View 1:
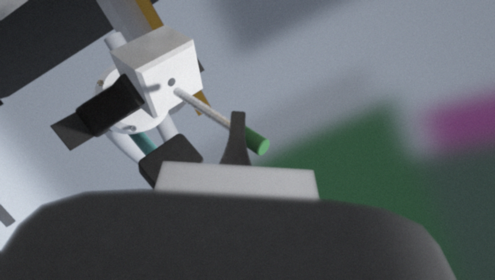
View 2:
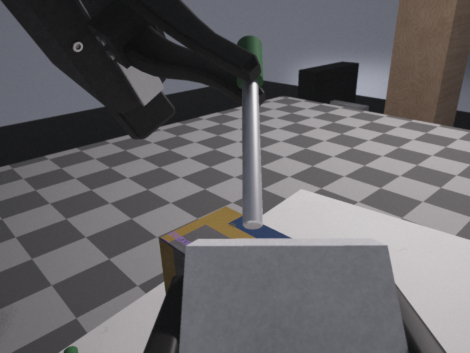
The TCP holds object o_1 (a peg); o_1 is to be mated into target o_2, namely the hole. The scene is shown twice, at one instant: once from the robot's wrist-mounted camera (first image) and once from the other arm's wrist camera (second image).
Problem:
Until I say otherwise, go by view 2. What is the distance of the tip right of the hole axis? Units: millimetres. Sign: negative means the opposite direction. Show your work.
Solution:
Tip at (252, 225), hole at (267, 261)
Gap along the axis ≈ 8.8 mm
Pushed straight in, it lands at (253, 262)
Its miss has a component of 13.8 px left
Scale that way ≈ 4.37 px/mm
Offset = 13.8 / 4.37 = 3.2 mm
Final answer: -3.2

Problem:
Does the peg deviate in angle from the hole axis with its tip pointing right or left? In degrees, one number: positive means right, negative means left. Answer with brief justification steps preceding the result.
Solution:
Tip at (252, 225)
50 mm back along its center line: (249, 74)
If it were straight, that would be at (249, 69)
The difference has a component of 0.6 px right
At about 3.29 px/mm, that's 0.6 / 3.29 = 0.2 mm
Its tail end leans asin(0.2 / 50) = 0° that way
Final answer: 0

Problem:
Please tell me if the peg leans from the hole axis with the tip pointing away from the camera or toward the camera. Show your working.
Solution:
Tip at (252, 225)
50 mm back along its center line: (249, 74)
If it were straight, that would be at (249, 69)
The difference has a component of 4.2 px away from the camera
At about 2.34 px/mm, that's 4.2 / 2.34 = 1.8 mm
Its tail end leans asin(1.8 / 50) = 2° that way, so its tip points toward the camera
Final answer: toward
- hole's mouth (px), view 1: (171, 82)
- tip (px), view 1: (176, 91)
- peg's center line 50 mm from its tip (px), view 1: (242, 134)
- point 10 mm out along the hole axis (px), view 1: (182, 89)
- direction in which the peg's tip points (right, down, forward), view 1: [-0.72, -0.47, 0.50]
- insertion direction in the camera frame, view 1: [-0.72, -0.50, 0.48]
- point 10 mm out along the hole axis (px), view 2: (265, 220)
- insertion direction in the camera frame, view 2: [0.00, 0.88, -0.47]
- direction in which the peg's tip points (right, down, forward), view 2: [-0.01, 0.86, -0.50]
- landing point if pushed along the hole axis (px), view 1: (166, 84)

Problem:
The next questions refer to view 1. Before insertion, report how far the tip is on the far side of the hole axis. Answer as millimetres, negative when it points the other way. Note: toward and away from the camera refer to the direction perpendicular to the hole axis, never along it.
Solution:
-2.0

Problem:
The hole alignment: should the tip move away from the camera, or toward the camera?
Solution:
away
